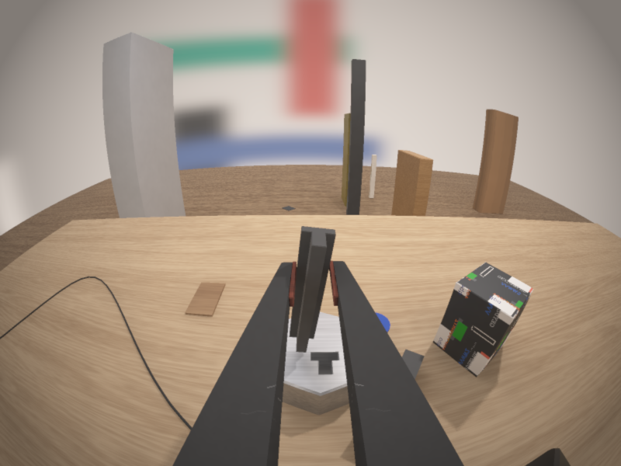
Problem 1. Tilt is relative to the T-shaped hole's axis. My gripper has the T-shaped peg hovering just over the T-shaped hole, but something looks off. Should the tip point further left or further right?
Further right.
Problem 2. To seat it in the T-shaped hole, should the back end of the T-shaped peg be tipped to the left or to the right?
left
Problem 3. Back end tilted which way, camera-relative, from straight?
Toward the camera.
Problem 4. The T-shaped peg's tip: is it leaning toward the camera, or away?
away
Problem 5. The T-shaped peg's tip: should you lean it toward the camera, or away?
toward
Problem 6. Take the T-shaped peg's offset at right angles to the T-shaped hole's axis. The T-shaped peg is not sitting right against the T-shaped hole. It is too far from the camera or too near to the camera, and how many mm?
Too far from the camera, by 8 mm.
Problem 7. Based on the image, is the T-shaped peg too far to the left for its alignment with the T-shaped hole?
Yes
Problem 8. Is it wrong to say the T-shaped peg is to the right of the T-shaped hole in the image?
Yes
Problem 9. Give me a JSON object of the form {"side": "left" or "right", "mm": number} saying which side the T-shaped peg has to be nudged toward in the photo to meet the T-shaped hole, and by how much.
{"side": "right", "mm": 15}
